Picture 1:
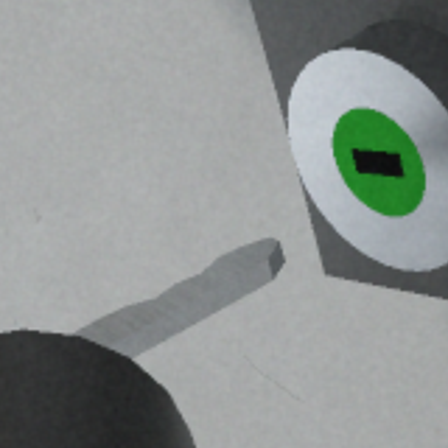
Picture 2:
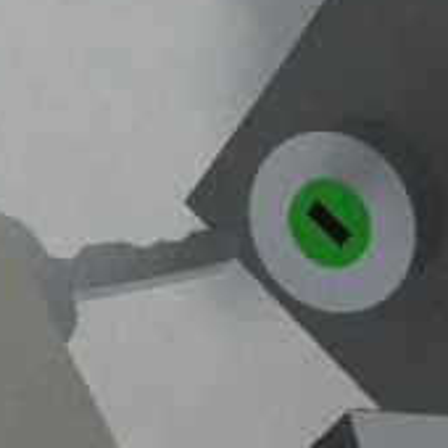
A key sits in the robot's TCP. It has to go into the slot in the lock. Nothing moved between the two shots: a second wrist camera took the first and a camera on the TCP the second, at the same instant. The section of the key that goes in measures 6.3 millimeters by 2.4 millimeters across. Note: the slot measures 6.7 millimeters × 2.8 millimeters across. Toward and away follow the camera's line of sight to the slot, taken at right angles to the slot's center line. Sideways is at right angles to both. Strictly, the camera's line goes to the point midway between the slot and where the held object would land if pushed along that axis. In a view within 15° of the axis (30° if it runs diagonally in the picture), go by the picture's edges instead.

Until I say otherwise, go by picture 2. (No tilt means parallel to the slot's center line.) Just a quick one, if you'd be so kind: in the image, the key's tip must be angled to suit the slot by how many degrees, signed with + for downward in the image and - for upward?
-11°

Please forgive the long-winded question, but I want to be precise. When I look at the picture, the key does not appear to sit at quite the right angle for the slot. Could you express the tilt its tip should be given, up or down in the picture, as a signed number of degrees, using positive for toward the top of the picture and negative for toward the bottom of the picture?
+11°

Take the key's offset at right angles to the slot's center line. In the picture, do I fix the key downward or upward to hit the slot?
Fix it downward in the picture.

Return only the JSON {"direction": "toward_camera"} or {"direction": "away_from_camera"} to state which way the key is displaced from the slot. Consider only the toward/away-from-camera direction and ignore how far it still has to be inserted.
{"direction": "away_from_camera"}

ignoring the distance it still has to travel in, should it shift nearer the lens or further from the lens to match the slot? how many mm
nearer the lens, 6.3 mm

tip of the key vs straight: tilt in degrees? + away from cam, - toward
-5°

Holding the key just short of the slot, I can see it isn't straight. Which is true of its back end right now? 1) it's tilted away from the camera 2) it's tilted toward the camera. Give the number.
1

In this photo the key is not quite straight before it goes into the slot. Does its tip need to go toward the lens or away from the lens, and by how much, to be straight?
Away from the lens, 5°
